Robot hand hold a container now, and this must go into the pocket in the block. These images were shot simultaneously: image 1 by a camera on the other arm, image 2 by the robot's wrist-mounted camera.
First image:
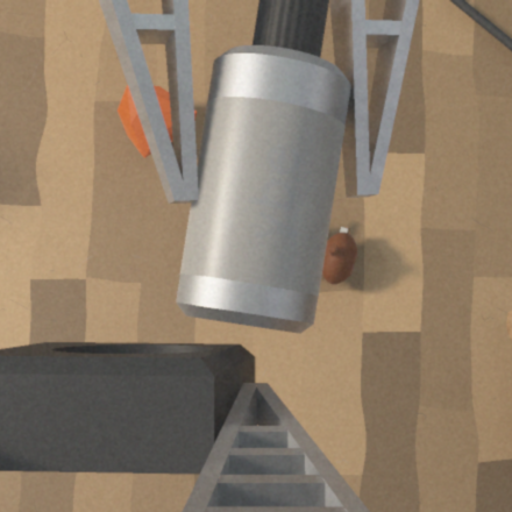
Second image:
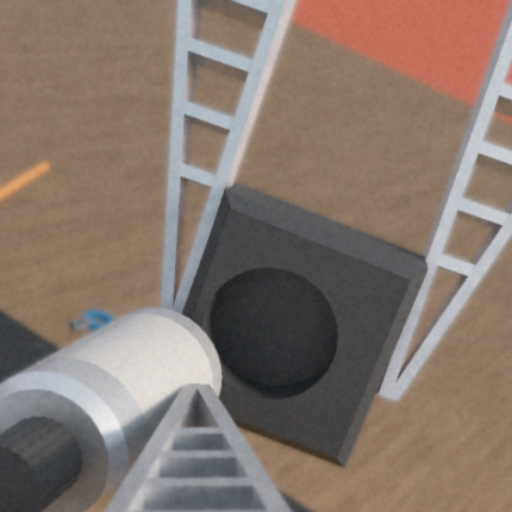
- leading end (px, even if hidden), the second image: [163, 368]
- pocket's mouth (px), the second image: [269, 334]
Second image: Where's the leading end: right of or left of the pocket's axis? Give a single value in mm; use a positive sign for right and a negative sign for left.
-19.3
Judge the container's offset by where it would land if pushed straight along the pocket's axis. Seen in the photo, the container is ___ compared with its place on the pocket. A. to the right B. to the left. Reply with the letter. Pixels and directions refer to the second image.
B
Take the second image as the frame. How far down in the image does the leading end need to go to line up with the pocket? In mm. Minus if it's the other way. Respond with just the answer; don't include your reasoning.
-5.8
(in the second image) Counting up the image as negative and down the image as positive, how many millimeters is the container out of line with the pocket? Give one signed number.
+5.8 mm
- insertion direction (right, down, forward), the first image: [-0.01, 1.00, 0.05]
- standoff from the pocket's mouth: 3.6 mm
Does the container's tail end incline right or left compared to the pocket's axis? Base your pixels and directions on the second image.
left
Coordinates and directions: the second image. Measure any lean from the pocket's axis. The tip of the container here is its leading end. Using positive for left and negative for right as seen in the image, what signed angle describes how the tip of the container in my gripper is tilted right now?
-8.8°
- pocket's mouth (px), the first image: [133, 348]
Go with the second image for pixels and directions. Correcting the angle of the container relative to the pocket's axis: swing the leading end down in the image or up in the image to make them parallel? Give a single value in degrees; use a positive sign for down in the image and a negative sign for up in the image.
-0.2
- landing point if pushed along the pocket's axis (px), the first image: [243, 345]
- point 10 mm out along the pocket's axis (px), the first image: [133, 286]
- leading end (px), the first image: [243, 324]
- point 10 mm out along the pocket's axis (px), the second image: [262, 349]
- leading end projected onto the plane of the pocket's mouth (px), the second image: [167, 363]
